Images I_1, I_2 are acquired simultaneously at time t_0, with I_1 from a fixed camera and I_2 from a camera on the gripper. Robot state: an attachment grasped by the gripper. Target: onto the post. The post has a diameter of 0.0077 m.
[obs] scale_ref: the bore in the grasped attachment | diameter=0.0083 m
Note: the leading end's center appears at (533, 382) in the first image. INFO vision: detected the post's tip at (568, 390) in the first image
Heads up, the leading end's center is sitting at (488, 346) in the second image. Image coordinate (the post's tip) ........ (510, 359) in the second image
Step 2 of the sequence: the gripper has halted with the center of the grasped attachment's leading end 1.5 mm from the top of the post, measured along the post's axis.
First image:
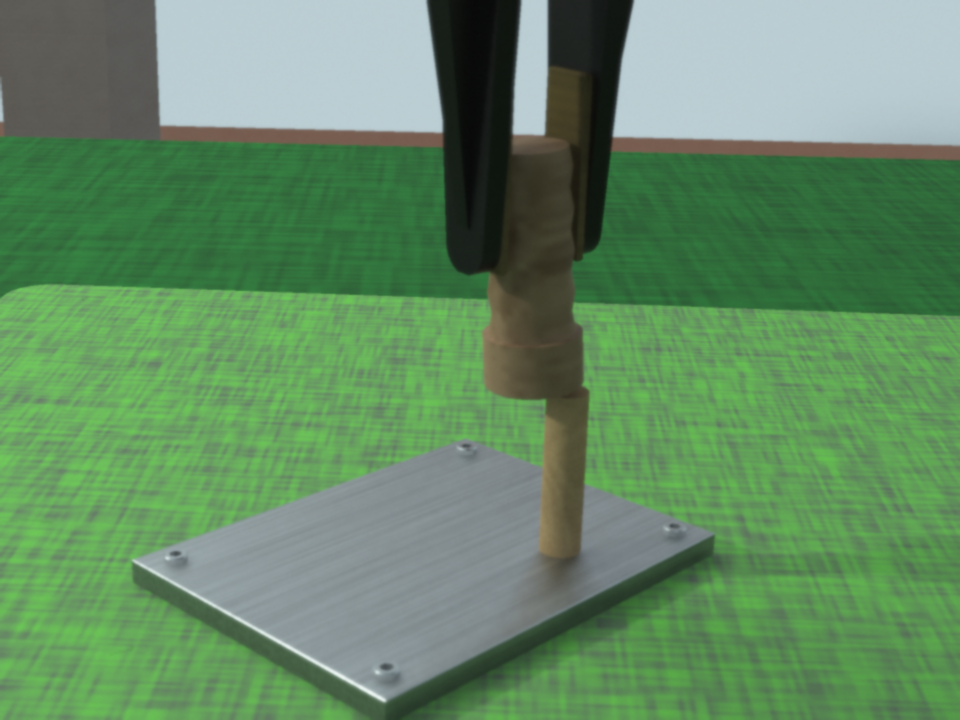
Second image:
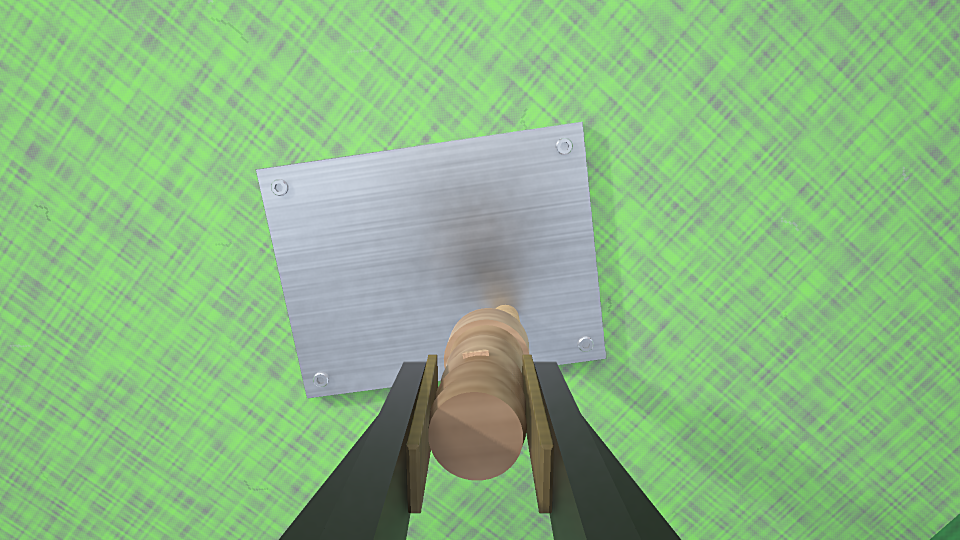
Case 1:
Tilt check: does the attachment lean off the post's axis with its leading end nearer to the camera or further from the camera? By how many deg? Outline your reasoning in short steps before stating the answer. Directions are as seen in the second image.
Leading end at (488, 346)
30 mm back along its center line: (480, 402)
If it were straight, that would be at (491, 407)
The difference has a component of 6.4 px nearer to the camera
At about 5.46 px/mm, that's 6.4 / 5.46 = 1.2 mm
Its rear end leans asin(1.2 / 30) = 2° that way, so its leading end points further from the camera
Final answer: 2° further
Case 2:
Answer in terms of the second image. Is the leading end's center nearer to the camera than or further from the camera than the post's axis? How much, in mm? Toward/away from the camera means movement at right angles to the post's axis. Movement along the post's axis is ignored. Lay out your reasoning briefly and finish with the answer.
The second image: leading end at (488, 346), post at (510, 359)
The first image: leading end at (533, 382), post at (568, 390)
Let g be the gap along the axis, d the offset away from the second image's camera, and s the offset to the right in the second image
s ≈ -4.6 mm
In the second image it looks -3.4 mm out along the axis: 0.37 g + 0.93 d + 0.04 s = -3.4
In the first image it looks 1.2 mm out along the axis: 0.94 g - 0.23 d + 0.26 s = 1.2
Solving: g = 1.6 mm, d = -4.1 mm
Final answer: 4.1 mm nearer
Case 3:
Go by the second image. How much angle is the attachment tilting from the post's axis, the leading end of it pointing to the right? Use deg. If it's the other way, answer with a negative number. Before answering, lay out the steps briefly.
Leading end at (488, 346)
30 mm back along its center line: (480, 402)
If it were straight, that would be at (491, 407)
The difference has a component of 10.4 px to the left
At about 5.9 px/mm, that's 10.4 / 5.9 = 1.8 mm
Its rear end leans asin(1.8 / 30) = 3° that way, so its leading end points to the right
Final answer: 3
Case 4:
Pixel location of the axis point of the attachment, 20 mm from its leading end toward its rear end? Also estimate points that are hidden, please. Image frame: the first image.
(530, 274)
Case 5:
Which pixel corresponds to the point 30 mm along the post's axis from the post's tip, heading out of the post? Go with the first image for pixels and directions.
(576, 226)
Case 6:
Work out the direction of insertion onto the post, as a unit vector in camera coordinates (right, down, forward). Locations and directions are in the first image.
[-0.03, 0.95, 0.32]
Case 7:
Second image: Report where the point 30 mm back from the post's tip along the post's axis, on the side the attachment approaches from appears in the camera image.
(519, 423)
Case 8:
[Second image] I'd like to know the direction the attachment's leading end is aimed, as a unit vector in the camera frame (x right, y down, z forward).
[0.06, -0.18, 0.98]
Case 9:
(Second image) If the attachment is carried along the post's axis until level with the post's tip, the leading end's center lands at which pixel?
(488, 344)
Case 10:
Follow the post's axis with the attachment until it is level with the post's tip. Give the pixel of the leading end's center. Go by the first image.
(533, 390)
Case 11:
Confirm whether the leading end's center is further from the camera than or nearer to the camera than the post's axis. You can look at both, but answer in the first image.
nearer
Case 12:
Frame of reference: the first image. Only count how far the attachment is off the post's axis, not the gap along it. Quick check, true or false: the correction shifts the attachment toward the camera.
False
